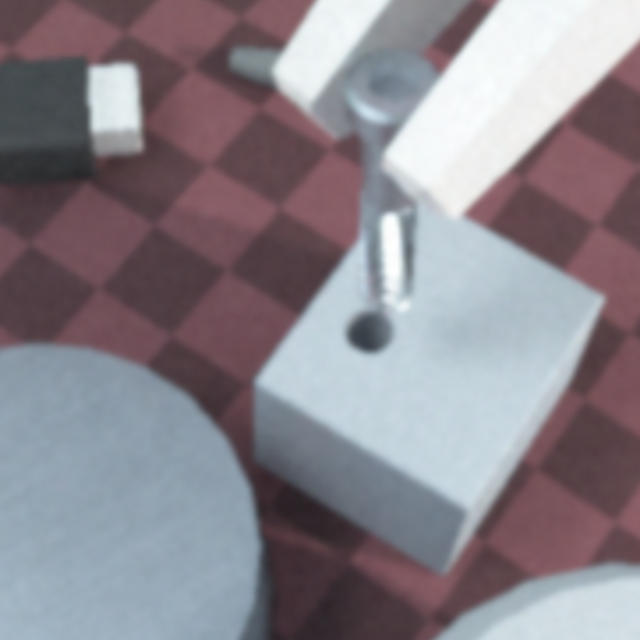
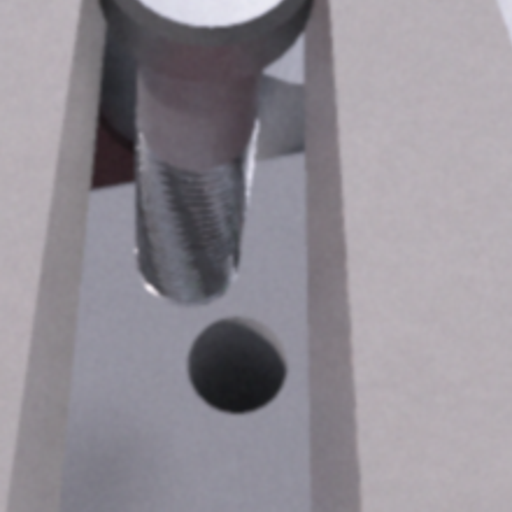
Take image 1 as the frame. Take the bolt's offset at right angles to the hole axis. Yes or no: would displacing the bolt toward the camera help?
No

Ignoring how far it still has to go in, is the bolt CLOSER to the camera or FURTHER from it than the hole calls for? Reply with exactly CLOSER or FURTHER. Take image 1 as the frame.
CLOSER

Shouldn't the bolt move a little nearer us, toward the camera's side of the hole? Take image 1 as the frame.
No

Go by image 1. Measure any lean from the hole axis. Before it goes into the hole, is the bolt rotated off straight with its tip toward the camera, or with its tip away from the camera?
It's rotated with its tip toward the camera.

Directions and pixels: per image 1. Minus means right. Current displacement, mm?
-1.6 mm

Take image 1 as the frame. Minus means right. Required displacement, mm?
1.6 mm

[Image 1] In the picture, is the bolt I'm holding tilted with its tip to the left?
No

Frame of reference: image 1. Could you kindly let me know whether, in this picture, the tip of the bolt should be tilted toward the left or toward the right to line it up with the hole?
The tip should be tilted toward the left.
